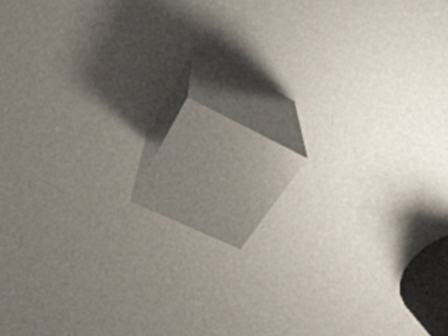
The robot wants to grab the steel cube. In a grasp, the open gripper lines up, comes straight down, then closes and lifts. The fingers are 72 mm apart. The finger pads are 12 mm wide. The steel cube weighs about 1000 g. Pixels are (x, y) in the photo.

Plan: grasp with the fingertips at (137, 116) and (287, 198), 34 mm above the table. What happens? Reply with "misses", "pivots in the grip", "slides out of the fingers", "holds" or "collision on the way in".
holds
